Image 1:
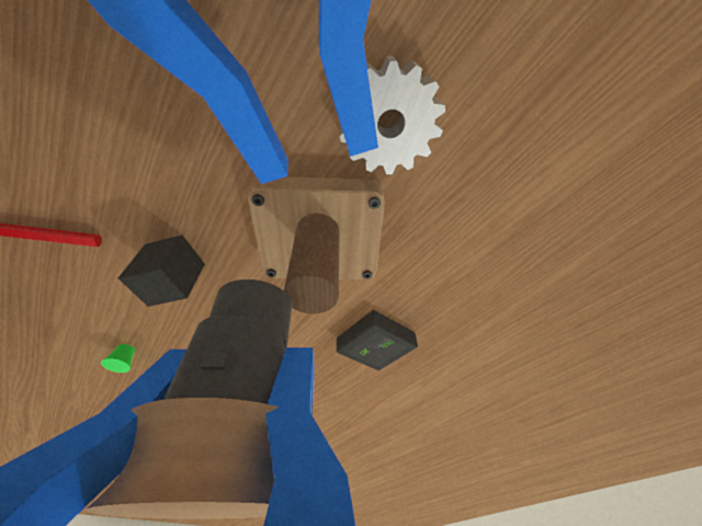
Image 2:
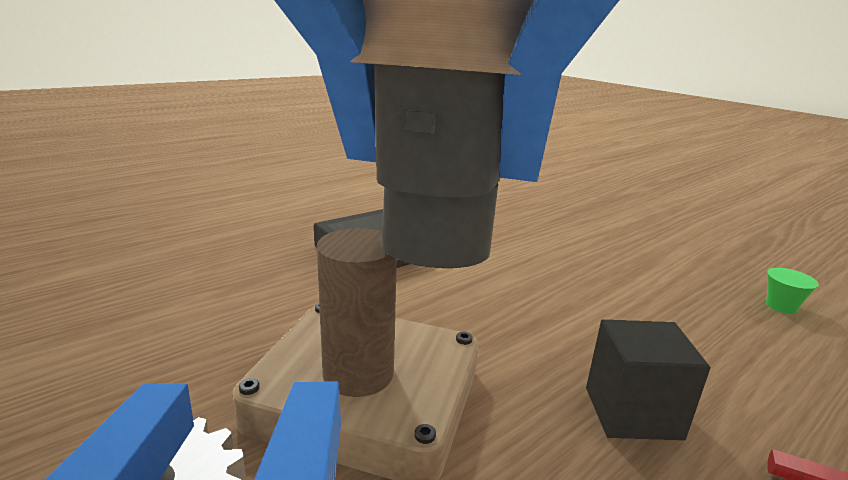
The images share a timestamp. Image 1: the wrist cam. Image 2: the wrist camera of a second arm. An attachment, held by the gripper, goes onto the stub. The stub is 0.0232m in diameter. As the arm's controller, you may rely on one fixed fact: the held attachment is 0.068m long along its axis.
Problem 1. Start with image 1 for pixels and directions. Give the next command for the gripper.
Swing the attachment's back end 6 deg towards the camera, pivoting on its leading end. Move the attachment 0.0220 m right and 0.0072 m towards the camera. Then guide it straight on.
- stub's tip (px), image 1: [311, 296]
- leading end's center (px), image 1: [255, 301]
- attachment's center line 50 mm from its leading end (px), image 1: [224, 435]
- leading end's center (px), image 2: [435, 248]
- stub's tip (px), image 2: [357, 244]
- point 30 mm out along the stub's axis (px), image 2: [356, 142]
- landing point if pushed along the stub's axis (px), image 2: [435, 254]
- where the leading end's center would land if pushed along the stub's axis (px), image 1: [256, 298]
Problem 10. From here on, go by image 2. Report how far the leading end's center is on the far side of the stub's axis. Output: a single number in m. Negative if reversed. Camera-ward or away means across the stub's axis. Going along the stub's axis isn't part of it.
-0.0058
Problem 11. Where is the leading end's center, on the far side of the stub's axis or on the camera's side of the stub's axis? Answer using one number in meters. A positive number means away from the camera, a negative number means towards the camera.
-0.0058
